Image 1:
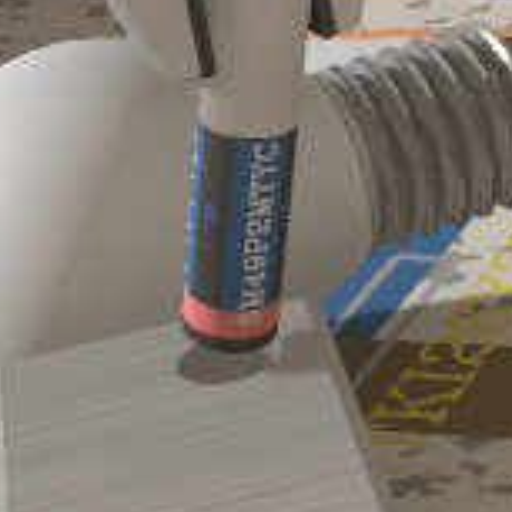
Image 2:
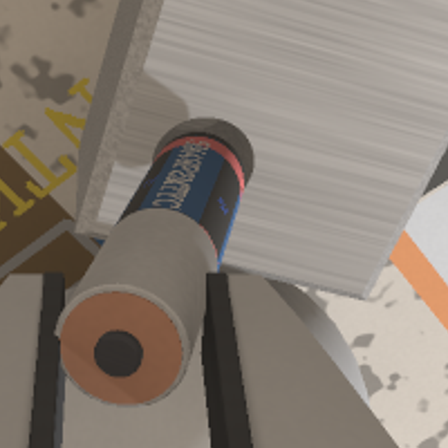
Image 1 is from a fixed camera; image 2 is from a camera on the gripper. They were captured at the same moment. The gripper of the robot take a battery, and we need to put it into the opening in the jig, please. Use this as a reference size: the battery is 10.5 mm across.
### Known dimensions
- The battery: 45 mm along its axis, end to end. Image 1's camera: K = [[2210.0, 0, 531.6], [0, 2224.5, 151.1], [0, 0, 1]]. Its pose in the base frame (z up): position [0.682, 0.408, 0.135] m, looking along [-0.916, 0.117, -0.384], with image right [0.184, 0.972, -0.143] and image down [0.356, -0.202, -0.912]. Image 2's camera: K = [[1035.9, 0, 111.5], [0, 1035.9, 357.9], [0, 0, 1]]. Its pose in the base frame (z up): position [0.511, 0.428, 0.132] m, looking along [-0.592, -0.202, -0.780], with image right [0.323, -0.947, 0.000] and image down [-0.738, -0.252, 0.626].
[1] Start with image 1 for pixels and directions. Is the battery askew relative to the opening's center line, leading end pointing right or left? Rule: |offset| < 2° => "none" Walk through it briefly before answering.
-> Leading end at (229, 330)
30 mm back along its center line: (251, 83)
If it were straight, that would be at (173, 76)
The difference has a component of 74.1 px right
At about 9.67 px/mm, that's 74.1 / 9.67 = 7.7 mm
Its rear end leans asin(7.7 / 30) = 15° that way, so its leading end points left
=> Left
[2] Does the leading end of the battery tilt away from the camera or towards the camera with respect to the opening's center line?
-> Away
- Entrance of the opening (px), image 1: (229, 357)
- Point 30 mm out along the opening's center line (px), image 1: (173, 105)
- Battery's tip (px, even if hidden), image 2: (199, 177)
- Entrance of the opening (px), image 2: (202, 164)
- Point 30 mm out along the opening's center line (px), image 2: (225, 320)
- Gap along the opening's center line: 3.2 mm
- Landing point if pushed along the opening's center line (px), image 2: (197, 163)
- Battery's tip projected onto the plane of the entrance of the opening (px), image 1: (235, 355)
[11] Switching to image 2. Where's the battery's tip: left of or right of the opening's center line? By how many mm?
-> 0.6 mm left
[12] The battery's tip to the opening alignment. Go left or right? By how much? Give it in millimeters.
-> 0.6 mm right
